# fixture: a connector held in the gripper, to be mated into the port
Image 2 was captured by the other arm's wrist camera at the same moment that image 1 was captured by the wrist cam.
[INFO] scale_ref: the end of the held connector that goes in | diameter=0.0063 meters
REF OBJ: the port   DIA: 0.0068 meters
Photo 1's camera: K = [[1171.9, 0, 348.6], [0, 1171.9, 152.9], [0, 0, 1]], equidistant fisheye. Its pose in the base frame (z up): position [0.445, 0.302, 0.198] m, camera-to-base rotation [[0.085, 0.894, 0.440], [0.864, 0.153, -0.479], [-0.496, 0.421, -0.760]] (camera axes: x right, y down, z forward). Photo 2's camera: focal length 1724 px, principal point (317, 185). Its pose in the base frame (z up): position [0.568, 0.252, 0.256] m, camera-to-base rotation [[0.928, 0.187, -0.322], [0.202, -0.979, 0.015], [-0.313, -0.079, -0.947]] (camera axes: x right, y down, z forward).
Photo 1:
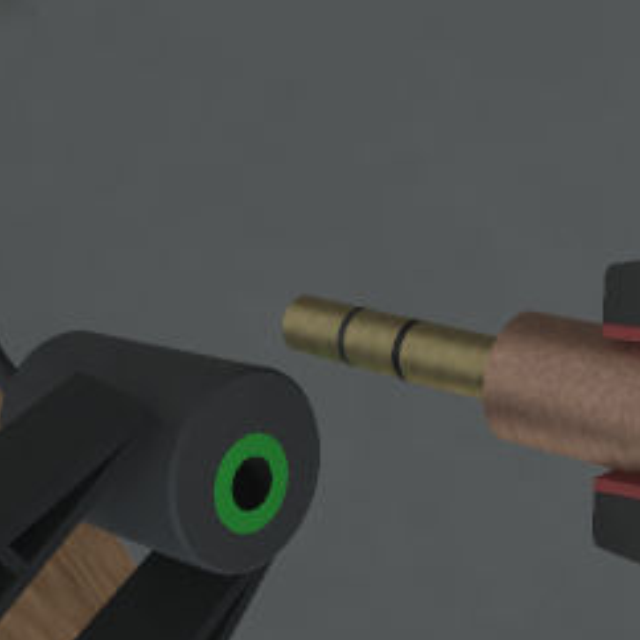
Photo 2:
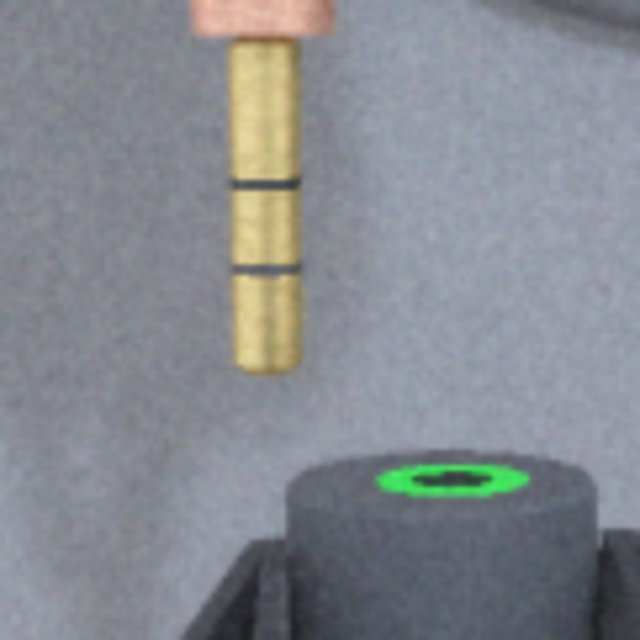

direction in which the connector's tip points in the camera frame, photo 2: [0.01, 0.99, 0.10]
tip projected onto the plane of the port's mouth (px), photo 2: (270, 453)
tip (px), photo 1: (297, 321)
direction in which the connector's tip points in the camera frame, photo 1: [-0.74, -0.08, 0.67]
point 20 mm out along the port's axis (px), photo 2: (445, 234)
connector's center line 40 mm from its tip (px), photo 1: (612, 396)
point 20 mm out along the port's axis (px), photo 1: (385, 519)
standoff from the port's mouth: 7 mm
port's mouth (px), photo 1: (252, 483)
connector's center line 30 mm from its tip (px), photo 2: (264, 33)
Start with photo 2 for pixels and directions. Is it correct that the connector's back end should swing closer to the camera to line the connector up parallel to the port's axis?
no
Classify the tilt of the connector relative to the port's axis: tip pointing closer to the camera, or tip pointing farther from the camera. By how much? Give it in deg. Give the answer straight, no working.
farther, 4.2°
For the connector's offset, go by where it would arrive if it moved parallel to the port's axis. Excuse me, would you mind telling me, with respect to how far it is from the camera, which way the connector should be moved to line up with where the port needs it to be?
Nearer the camera
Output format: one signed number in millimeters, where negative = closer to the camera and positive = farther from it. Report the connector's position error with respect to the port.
13
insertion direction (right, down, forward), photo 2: [0.03, 1.00, 0.03]
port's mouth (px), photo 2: (452, 479)
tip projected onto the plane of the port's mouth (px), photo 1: (249, 314)
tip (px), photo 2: (267, 371)
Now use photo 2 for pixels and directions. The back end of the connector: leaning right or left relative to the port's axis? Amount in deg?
right, 1.2°
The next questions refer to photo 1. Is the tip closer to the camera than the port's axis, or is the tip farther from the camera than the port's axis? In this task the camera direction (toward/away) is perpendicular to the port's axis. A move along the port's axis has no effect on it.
closer
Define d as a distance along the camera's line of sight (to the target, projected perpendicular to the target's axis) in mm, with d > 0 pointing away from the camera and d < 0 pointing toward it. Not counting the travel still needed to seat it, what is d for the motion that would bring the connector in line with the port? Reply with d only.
7
